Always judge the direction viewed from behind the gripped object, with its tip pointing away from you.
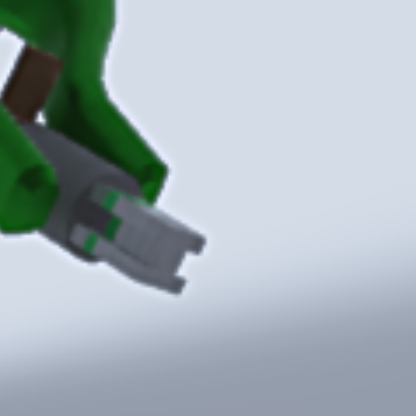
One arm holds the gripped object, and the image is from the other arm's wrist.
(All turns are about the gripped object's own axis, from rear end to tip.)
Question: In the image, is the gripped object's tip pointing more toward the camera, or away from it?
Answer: Toward
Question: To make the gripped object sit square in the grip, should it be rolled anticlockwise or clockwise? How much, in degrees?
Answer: Clockwise, 17°
